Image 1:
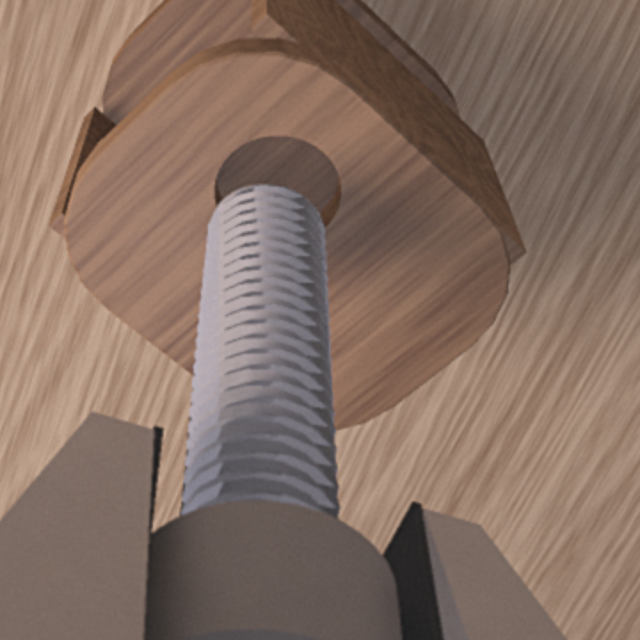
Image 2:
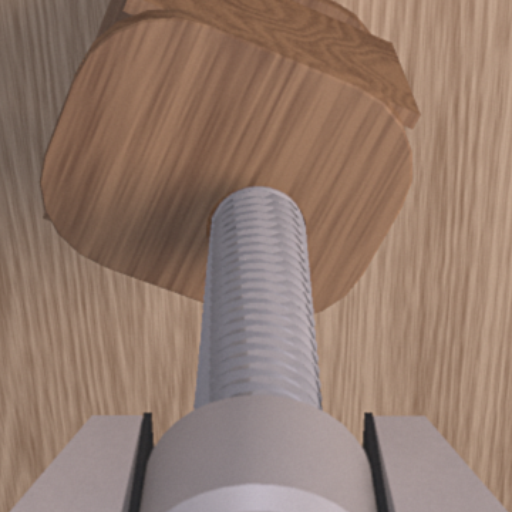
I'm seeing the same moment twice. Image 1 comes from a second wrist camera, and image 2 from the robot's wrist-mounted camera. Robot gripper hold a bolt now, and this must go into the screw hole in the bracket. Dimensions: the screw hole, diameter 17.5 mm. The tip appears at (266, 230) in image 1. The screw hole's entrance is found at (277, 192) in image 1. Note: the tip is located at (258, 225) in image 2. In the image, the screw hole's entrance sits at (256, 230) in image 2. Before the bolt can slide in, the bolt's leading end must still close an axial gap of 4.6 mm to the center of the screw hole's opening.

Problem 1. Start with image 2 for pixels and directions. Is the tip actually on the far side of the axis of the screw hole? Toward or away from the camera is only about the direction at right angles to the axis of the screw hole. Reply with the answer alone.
No

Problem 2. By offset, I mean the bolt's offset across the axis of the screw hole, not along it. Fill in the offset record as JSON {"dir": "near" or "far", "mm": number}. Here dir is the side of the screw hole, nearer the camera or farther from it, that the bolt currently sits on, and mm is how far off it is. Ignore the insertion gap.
{"dir": "near", "mm": 3.6}

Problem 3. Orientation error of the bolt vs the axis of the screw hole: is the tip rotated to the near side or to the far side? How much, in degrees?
Far side, 2.6°

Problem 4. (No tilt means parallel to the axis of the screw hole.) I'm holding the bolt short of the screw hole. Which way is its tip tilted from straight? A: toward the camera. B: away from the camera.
B
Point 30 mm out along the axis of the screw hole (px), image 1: (280, 319)
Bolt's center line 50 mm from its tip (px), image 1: (260, 512)
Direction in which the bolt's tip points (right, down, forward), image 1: [0.03, -0.47, 0.88]
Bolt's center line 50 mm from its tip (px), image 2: (258, 423)
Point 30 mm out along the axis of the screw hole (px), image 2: (256, 336)
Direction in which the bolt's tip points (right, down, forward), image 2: [0.02, -0.39, 0.92]
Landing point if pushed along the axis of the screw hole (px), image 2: (257, 212)
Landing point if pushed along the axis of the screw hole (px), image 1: (266, 213)

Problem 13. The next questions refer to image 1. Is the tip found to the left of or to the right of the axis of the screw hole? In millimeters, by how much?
Left, 1.6 mm

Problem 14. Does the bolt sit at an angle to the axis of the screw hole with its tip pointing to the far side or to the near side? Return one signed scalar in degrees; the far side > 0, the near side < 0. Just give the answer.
-2.5

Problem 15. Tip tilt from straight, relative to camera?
2.5° toward the camera.

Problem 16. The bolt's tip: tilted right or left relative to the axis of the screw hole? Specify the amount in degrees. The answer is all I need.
Right, 0.8°
